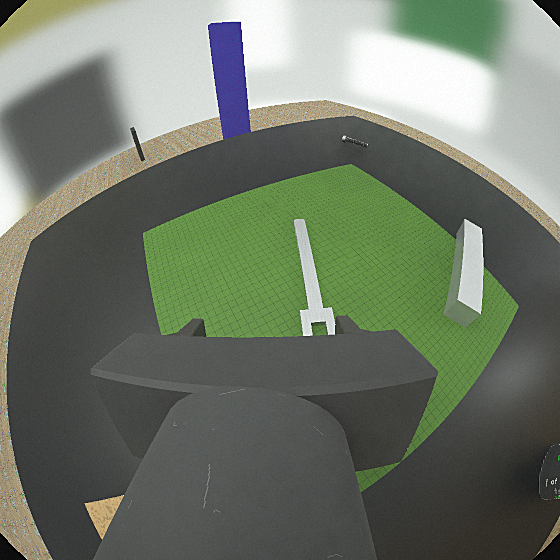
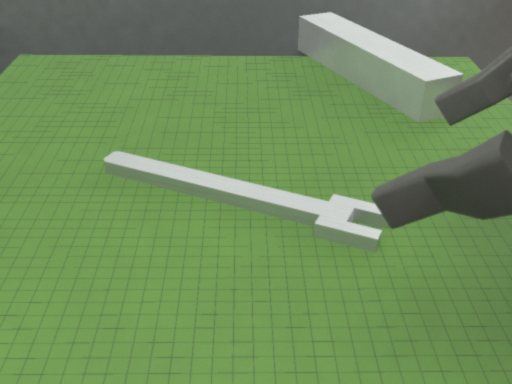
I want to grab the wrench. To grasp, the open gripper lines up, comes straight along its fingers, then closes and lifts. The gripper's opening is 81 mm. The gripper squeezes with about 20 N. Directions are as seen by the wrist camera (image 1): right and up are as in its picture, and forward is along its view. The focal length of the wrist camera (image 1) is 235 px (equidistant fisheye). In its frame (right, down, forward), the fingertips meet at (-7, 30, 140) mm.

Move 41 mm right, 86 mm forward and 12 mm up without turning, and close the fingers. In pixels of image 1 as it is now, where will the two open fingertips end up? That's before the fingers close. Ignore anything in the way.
(273, 299) and (355, 296)

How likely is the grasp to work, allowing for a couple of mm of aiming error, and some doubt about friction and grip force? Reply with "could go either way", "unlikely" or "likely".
could go either way
